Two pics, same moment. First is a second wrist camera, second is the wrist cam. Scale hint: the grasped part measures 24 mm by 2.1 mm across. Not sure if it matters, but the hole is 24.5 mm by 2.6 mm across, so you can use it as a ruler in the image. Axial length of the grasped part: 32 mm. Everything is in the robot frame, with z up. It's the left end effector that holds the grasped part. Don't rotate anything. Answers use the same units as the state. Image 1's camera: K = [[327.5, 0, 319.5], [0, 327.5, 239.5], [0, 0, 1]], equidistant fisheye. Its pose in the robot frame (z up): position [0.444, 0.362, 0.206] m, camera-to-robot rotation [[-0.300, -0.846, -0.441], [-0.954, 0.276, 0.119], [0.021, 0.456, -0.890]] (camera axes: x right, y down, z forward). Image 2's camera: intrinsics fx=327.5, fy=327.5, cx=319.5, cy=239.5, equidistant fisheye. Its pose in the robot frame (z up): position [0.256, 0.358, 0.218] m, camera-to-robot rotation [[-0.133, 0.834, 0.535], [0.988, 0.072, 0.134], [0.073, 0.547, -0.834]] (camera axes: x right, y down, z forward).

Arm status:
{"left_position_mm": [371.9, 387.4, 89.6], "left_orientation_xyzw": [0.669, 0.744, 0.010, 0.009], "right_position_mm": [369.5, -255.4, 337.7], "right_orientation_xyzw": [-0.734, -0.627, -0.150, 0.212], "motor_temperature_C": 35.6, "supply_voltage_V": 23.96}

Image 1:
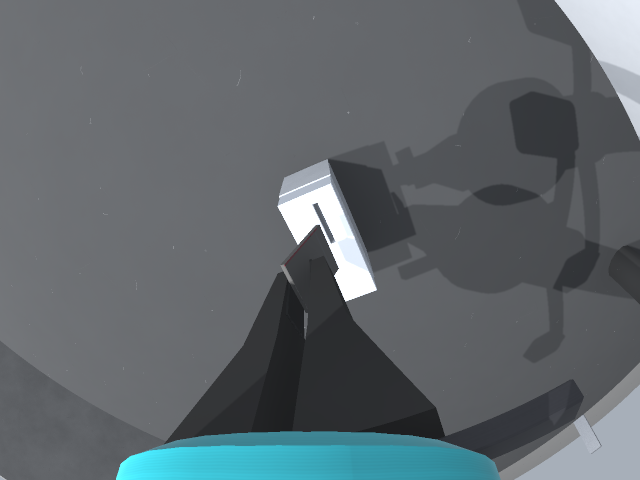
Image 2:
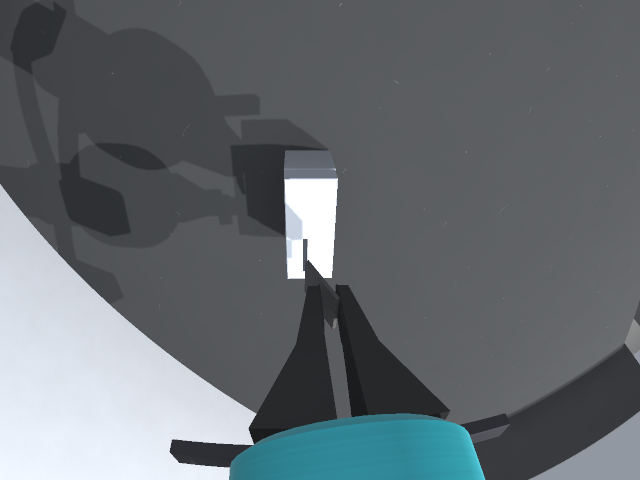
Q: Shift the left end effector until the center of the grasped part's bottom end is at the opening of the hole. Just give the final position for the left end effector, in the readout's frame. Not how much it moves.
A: [373.5, 387.6, 67.4]

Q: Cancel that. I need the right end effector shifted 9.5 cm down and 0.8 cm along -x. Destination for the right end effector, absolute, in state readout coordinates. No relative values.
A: [361.5, -255.4, 242.7]
